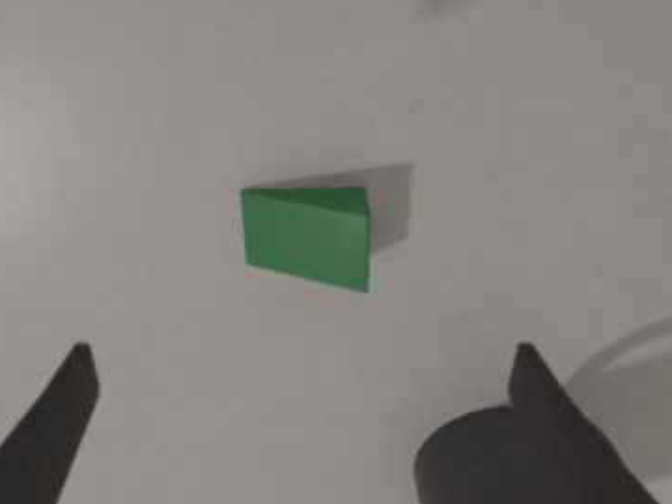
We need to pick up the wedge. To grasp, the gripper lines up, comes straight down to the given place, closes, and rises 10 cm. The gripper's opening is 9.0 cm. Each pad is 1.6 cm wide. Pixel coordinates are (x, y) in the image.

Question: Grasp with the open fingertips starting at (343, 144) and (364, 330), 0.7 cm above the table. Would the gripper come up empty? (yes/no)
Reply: no
